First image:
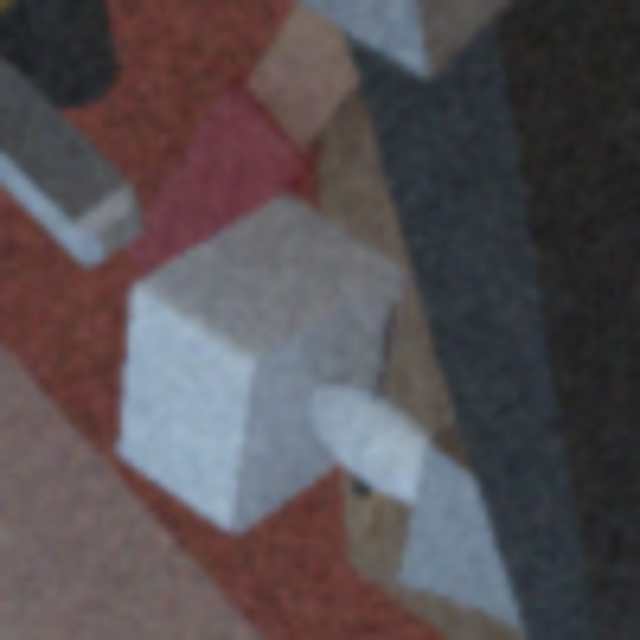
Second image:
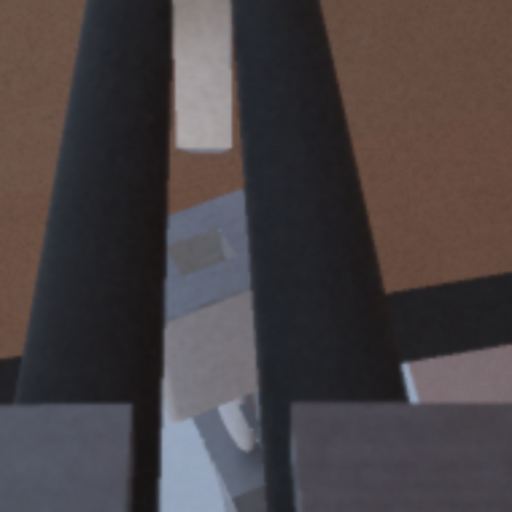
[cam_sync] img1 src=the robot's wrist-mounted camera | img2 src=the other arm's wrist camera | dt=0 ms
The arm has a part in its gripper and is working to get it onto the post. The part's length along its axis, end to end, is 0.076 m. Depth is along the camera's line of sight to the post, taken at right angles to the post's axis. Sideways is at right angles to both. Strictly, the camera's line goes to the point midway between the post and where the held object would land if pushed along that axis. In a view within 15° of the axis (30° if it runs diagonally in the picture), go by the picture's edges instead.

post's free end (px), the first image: (118, 234)
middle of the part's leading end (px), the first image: (203, 324)
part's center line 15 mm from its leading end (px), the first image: (362, 430)
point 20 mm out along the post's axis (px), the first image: (286, 401)
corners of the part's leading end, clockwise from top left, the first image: (129, 283), (291, 186), (269, 361), (115, 461)
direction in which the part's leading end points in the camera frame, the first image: [-0.80, -0.53, 0.29]
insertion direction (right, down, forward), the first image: [-0.68, -0.65, 0.35]
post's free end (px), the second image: (205, 143)
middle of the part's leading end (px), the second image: (200, 251)
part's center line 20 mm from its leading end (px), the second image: (238, 416)
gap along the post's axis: 11.4 mm
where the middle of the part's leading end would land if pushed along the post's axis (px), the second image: (198, 149)
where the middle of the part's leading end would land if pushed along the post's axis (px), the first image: (107, 229)

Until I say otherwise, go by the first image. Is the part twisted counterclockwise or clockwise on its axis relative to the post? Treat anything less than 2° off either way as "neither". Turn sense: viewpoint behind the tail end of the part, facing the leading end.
clockwise

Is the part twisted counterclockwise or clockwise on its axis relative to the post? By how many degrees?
21° clockwise

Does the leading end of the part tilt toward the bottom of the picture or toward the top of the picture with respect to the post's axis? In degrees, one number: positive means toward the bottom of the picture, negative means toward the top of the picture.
10

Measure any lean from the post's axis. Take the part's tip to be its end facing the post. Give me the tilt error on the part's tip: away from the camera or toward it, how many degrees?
Toward the camera, 3°

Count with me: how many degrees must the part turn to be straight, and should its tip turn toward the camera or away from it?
3 degrees, away from the camera.

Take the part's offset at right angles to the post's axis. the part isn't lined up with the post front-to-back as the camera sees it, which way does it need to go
back, away from the camera

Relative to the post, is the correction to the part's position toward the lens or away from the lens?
Away from the lens
